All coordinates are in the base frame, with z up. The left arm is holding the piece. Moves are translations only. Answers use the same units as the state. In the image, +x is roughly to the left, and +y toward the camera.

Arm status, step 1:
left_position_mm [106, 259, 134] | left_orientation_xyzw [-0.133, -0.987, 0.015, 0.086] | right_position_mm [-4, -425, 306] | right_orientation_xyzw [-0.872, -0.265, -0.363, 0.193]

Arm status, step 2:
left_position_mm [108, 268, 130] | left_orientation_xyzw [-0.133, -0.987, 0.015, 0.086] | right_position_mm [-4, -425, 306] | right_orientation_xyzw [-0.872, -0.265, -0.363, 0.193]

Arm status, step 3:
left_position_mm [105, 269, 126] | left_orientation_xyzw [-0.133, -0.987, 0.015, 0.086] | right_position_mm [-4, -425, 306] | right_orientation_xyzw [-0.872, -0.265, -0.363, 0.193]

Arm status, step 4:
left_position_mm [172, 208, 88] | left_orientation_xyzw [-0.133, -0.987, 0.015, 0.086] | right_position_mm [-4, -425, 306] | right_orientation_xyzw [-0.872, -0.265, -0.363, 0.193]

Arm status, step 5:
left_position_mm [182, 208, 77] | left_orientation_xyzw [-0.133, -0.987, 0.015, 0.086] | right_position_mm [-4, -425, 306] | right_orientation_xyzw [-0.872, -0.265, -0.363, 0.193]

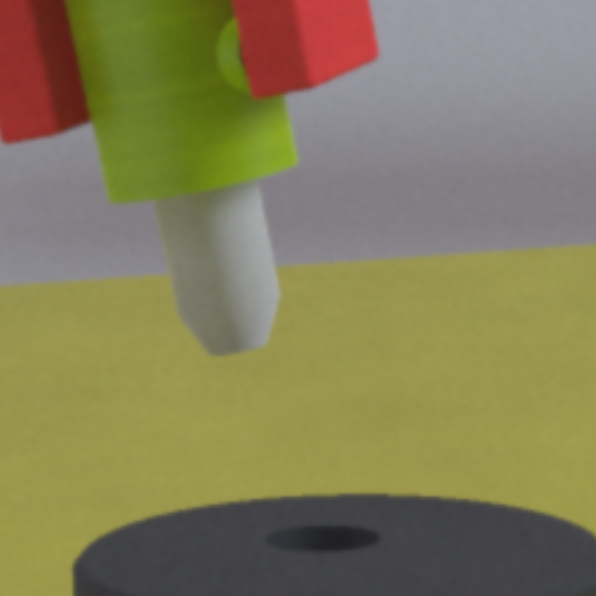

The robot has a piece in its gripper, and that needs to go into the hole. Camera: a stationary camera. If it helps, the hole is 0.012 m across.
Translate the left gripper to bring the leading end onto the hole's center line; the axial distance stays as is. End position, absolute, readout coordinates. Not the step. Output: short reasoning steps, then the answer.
Now at [182, 208, 77]
Move by [-8, -1, 0]
x: 182 - 8 = 174
y: 208 - 1 = 207
z: 77 + 0 = 77
=> [174, 207, 77]
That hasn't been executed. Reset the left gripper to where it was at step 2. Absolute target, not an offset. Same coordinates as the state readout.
[108, 268, 130]
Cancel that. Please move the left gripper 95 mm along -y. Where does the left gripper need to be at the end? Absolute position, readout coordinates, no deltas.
[182, 113, 77]
